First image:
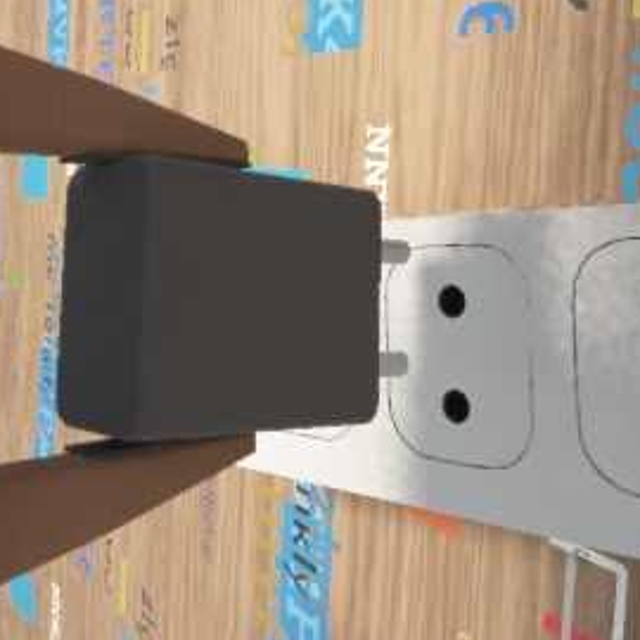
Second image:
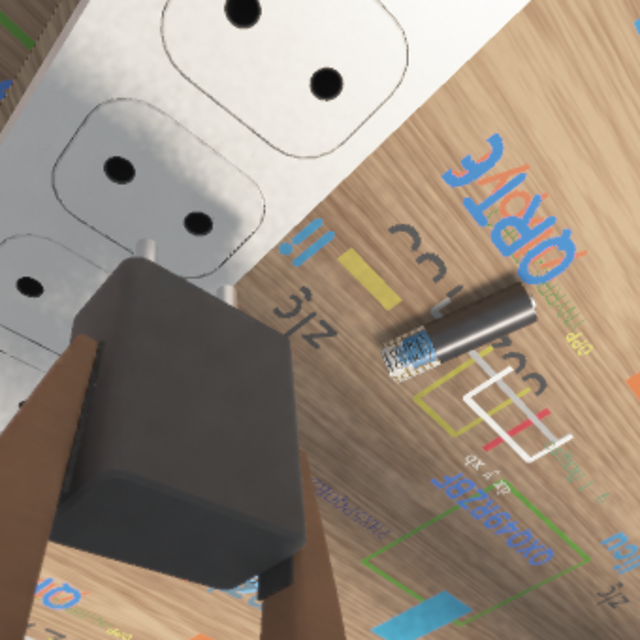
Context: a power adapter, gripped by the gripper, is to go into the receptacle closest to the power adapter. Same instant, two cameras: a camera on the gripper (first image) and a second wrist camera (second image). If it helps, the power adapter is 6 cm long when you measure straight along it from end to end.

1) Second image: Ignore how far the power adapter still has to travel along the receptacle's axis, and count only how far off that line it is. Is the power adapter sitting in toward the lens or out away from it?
out
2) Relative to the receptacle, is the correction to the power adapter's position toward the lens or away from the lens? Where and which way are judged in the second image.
Toward the lens
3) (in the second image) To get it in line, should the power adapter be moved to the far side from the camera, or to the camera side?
To the camera side, 4.4 mm.
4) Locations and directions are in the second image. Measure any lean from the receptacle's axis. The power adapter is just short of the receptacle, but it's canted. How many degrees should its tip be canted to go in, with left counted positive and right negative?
-4°
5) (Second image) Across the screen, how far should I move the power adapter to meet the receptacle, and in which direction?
8.0 mm to the left
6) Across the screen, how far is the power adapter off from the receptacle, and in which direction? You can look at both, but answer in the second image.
8.0 mm to the right
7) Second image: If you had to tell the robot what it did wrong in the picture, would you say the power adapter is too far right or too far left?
I'd say it's too far right.
